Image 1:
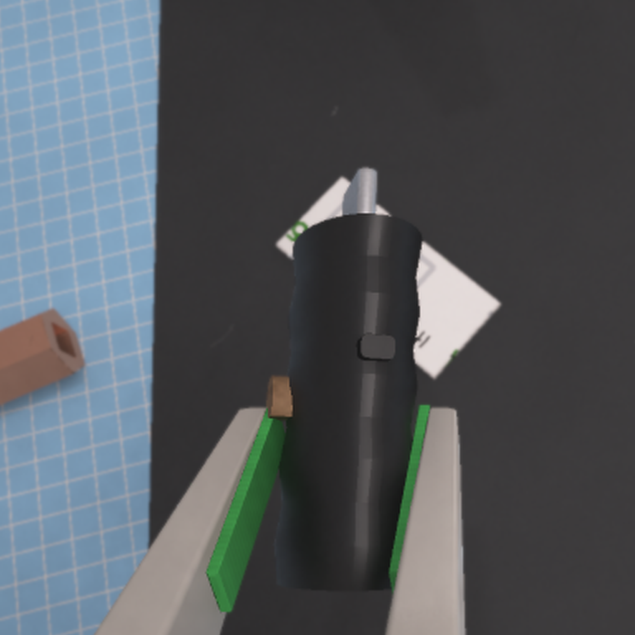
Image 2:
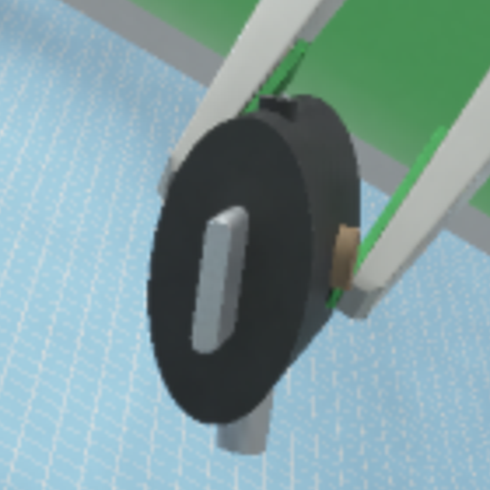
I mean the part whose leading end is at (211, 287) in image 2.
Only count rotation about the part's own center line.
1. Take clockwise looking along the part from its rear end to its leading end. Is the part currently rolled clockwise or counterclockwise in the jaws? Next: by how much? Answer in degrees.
clockwise, 23°
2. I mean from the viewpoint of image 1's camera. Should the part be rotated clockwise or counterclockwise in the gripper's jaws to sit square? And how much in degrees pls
counterclockwise, 23°
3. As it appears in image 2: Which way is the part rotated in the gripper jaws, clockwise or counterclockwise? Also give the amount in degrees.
counterclockwise, 23°
